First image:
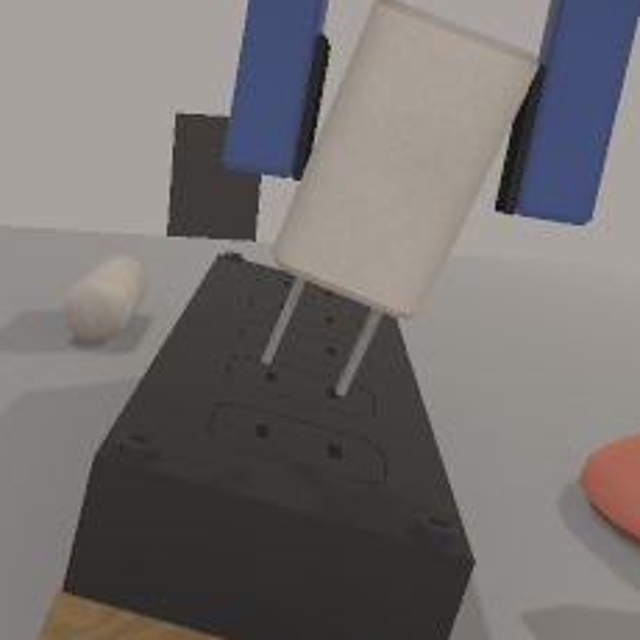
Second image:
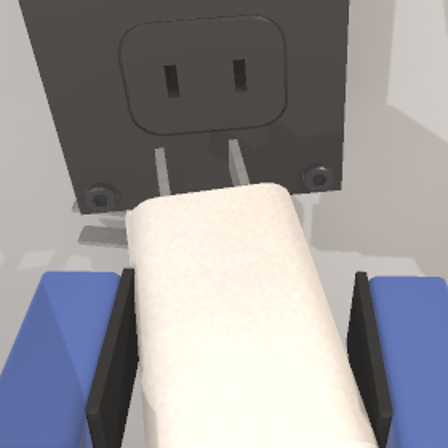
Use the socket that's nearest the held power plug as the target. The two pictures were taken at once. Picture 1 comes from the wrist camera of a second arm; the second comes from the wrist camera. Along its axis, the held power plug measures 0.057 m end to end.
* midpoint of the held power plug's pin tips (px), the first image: [303, 374]
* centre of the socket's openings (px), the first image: [297, 441]
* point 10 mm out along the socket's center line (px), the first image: [313, 386]
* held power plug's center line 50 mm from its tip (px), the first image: [436, 74]
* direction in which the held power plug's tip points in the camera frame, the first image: [-0.34, 0.87, 0.35]
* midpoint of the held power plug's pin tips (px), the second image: [196, 156]
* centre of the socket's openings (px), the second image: [206, 78]
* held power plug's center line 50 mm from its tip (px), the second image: [255, 441]
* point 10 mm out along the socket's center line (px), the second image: [207, 108]
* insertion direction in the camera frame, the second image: [-0.10, -0.58, 0.81]
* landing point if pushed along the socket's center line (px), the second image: [196, 113]
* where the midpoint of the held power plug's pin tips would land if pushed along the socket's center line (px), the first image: [281, 451]

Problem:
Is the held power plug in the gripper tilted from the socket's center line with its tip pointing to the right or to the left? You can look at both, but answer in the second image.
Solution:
left

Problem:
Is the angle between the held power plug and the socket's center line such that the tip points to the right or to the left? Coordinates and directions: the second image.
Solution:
left

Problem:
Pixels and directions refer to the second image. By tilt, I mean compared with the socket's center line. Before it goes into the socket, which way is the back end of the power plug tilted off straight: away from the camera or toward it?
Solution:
The back end is tilted 4° away from the camera.

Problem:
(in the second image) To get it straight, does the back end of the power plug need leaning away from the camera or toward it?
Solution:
Toward the camera

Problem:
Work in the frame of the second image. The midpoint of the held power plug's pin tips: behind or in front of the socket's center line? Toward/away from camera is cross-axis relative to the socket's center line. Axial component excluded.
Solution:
behind

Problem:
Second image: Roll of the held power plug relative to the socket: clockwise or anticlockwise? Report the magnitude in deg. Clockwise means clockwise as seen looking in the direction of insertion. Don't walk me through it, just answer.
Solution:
clockwise, 4 degrees

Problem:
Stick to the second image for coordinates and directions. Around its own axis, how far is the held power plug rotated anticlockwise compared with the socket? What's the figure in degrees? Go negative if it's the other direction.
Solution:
-4

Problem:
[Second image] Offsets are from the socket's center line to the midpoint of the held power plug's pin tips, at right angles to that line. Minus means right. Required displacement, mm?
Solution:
-2.0 mm

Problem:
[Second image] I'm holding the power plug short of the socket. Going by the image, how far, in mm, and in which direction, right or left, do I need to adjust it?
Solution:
2.0 mm, right
